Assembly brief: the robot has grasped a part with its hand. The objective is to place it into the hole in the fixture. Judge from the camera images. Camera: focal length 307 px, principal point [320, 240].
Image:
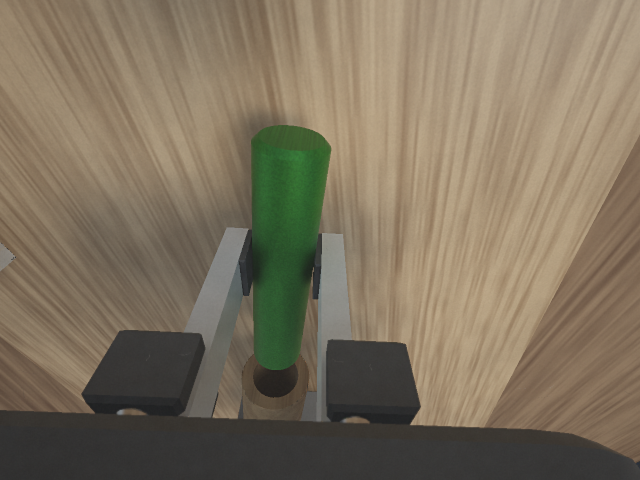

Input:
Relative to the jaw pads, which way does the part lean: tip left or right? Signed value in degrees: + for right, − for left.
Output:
-3

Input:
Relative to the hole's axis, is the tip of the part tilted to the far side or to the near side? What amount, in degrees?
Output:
0 deg

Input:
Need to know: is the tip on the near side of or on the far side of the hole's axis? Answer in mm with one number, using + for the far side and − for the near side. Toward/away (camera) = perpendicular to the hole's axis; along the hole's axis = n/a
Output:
0.0

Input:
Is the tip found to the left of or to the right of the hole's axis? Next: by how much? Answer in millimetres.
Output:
Left, 0.3 mm

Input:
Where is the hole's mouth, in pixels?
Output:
[275, 374]

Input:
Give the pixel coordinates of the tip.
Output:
[277, 350]

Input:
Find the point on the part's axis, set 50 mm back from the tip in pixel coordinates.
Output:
[282, 272]

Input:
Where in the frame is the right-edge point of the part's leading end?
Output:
[296, 351]

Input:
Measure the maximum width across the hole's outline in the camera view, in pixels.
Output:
46 px

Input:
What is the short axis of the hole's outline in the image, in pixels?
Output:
43 px

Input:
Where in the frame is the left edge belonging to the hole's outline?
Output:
[253, 374]

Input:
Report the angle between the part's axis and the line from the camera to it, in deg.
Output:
31 deg

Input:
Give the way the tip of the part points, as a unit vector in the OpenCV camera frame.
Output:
[-0.13, 0.78, 0.62]

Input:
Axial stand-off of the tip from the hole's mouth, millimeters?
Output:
22.1 mm

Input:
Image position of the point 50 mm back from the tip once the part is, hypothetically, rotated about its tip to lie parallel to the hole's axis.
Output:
[283, 272]

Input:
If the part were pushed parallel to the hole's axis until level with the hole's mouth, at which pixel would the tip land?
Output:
[275, 374]
